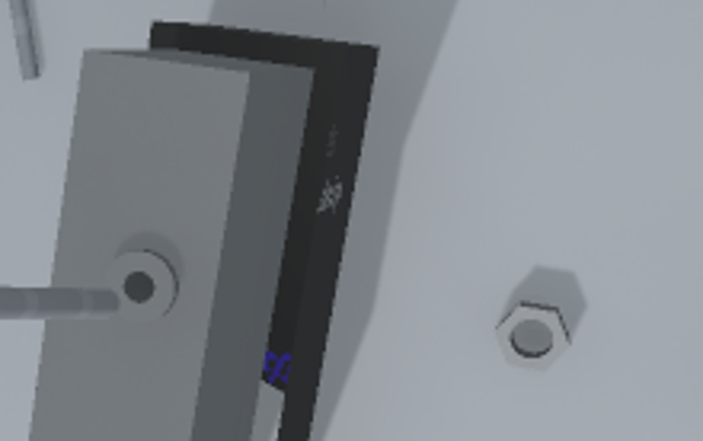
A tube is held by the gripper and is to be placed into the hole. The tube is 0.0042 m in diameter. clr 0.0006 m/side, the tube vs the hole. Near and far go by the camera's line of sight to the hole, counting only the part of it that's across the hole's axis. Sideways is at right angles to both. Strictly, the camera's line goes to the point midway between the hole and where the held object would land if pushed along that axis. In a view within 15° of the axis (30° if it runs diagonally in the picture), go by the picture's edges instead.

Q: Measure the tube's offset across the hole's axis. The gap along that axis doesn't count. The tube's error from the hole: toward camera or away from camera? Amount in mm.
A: Toward camera, 4.0 mm.
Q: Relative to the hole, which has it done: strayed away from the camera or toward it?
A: toward
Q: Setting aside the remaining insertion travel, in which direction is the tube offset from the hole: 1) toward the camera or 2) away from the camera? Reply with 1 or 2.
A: 1
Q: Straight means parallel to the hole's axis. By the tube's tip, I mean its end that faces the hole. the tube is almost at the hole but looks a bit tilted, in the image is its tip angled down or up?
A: its tip is angled down.
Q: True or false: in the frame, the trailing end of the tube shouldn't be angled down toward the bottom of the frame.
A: False
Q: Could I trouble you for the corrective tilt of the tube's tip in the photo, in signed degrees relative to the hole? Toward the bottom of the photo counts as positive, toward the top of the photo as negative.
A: -8.8°
